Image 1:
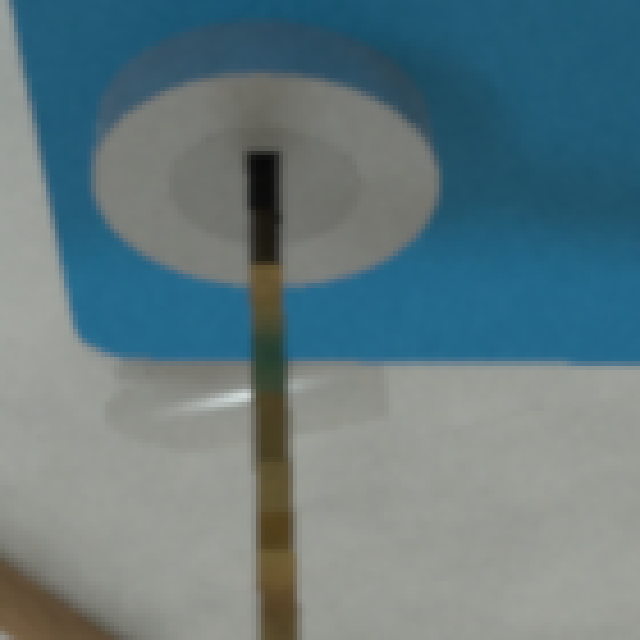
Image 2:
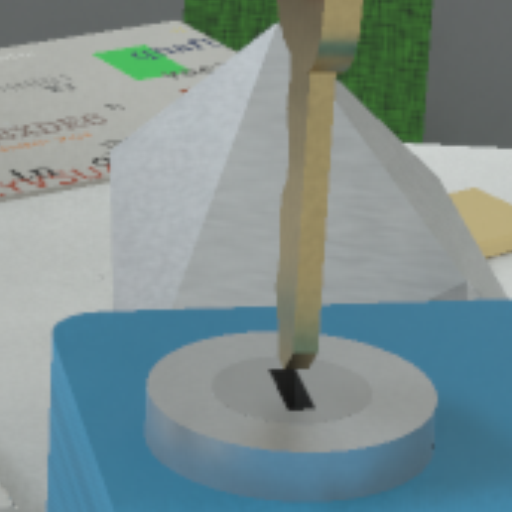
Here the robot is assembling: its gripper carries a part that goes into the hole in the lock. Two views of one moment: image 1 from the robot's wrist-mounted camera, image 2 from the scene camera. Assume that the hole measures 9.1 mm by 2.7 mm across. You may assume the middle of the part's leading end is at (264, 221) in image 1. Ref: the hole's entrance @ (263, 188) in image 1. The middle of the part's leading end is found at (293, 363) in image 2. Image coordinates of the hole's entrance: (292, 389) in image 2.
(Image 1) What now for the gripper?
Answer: It's lined up and straight, so guide it straight in.
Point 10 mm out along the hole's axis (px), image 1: (268, 316)
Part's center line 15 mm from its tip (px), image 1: (272, 434)
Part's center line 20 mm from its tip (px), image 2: (306, 157)
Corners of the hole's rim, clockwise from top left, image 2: (267, 369), (296, 368), (316, 410), (287, 411)
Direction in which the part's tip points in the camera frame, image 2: [-0.04, 0.93, 0.36]
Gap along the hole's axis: 2.7 mm
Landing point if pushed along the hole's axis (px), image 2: (292, 390)
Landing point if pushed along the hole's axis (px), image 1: (263, 189)
